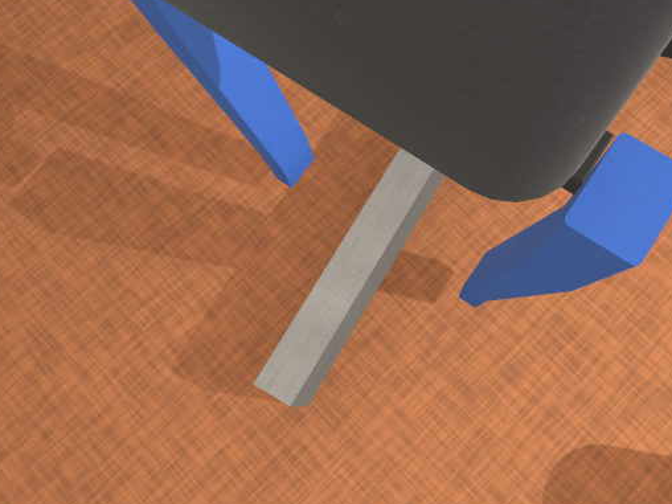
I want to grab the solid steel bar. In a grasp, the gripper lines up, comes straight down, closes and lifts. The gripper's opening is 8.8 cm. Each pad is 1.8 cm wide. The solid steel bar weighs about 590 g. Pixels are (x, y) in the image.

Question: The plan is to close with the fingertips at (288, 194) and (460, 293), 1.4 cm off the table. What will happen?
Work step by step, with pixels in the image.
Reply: Way in: clear.
The fingers overlap it by 1.8 cm from their tips.
Width at the pads: 1.6 cm
Once gripped, the pads press on it head-on.
Weight: about 590 g
Center of mass: (373, 247), 0.2 cm horizontally from the middle of where it's gripped
The pads can hold that.
Answer: It's held firmly, and lifts cleanly.
